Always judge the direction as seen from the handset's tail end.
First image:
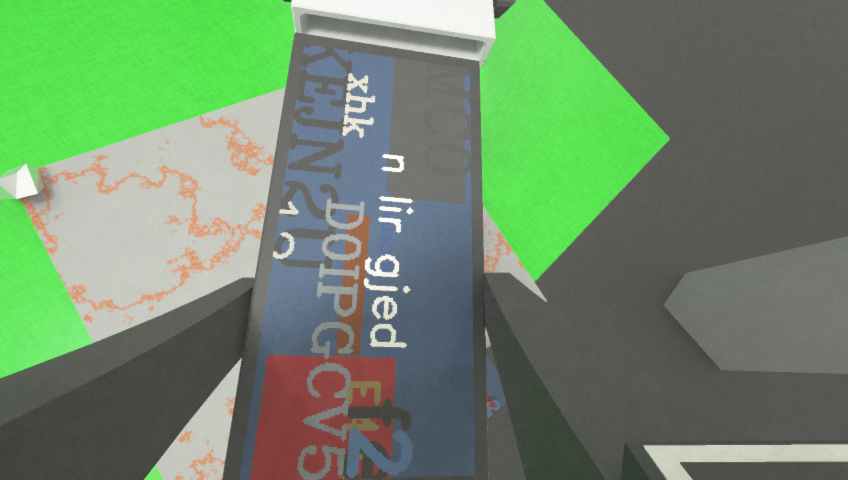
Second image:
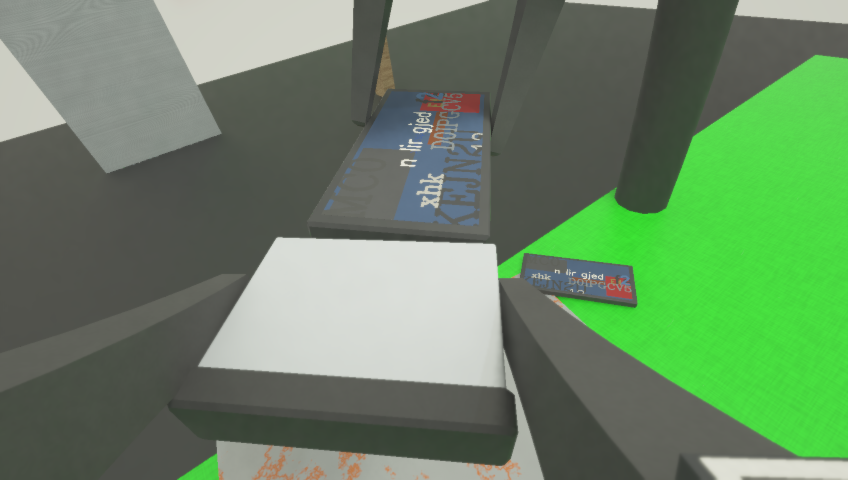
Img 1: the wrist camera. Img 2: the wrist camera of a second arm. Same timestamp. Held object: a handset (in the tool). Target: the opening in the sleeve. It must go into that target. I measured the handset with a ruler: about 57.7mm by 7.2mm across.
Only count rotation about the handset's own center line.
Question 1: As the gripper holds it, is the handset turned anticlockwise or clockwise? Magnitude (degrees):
11.8° clockwise
